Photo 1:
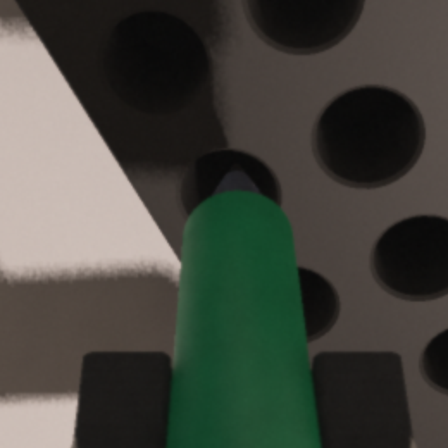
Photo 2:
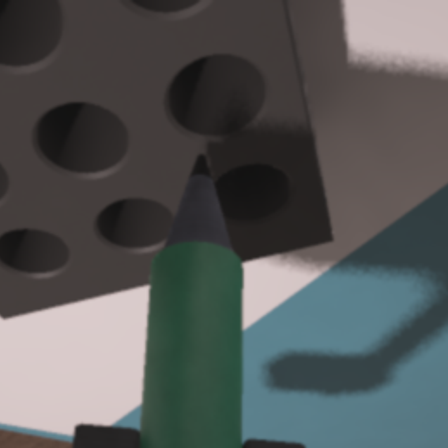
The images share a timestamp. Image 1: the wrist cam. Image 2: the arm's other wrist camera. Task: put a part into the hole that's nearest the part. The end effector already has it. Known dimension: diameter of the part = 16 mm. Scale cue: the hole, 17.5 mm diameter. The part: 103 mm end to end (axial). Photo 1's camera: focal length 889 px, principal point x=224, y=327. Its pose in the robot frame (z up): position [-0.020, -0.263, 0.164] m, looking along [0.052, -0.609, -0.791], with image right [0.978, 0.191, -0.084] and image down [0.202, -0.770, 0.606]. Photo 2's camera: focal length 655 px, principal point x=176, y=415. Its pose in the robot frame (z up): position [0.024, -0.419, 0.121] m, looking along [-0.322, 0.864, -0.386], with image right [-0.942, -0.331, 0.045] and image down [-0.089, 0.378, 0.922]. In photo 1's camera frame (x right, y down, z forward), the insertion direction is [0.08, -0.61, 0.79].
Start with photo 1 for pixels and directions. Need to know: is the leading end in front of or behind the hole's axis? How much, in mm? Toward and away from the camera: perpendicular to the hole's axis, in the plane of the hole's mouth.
8 mm in front
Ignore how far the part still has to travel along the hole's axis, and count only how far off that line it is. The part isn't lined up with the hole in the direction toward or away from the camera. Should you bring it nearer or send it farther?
Farther
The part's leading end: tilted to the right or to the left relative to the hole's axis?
left
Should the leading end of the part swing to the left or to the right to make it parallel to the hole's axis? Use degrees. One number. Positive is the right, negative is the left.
+4
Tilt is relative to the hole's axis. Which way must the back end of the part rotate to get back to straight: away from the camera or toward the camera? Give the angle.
Away from the camera, 3°
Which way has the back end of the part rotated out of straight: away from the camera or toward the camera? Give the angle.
Toward the camera, 3°
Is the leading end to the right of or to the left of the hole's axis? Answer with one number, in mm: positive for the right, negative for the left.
+1
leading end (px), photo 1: x=236, y=168
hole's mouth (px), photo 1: x=228, y=196
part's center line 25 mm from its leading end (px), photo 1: x=238, y=242
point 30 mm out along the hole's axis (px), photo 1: x=212, y=293
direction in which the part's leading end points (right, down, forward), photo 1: [0.00, -0.57, 0.82]
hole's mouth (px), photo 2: x=217, y=101
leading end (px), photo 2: x=201, y=157
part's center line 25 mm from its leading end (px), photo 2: x=196, y=272
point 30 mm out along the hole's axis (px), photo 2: x=230, y=239
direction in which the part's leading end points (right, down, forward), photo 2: [0.04, -0.93, 0.36]
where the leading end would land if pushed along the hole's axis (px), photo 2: x=199, y=136
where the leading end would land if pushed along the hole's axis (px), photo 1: x=238, y=154
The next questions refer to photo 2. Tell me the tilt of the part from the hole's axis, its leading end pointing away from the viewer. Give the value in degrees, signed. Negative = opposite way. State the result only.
-1
